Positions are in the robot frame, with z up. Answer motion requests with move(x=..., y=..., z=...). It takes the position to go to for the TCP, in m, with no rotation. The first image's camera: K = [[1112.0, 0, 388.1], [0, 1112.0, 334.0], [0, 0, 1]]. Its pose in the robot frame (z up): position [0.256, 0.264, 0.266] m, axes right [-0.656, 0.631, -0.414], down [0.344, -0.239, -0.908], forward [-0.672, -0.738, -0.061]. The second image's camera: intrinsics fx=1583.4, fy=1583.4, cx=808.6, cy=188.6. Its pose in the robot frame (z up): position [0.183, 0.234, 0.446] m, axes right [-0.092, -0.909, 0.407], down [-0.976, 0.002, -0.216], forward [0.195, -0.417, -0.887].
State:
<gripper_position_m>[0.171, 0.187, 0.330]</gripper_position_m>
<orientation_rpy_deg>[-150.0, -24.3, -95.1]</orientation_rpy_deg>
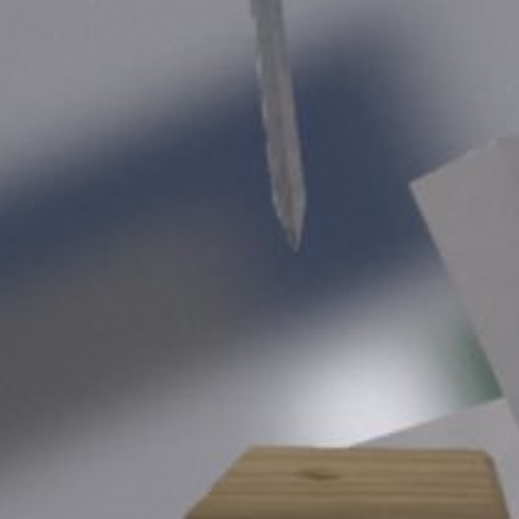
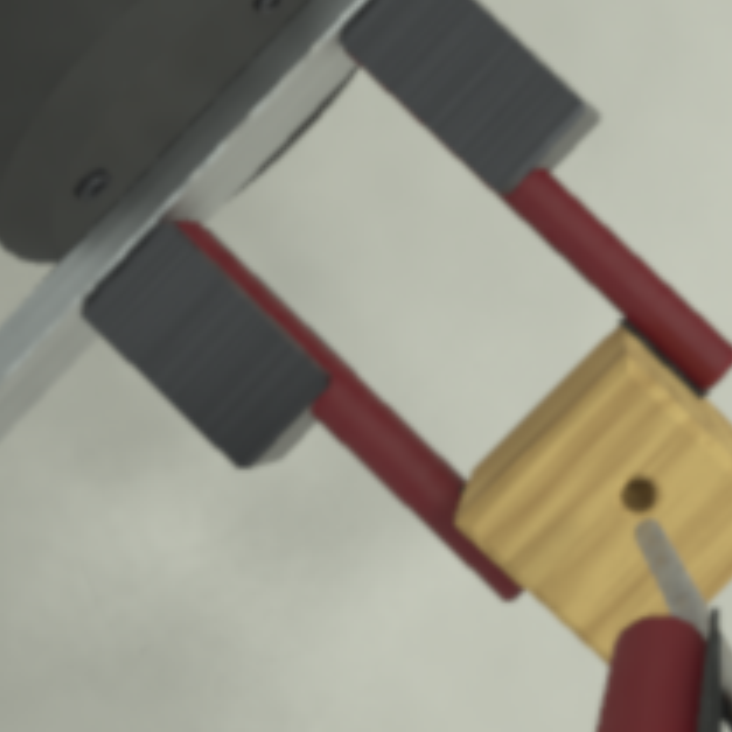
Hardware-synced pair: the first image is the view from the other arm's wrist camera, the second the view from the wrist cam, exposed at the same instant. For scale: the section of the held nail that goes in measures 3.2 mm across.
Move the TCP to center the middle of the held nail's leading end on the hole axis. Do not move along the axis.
move(x=0.167, y=0.187, z=0.329)
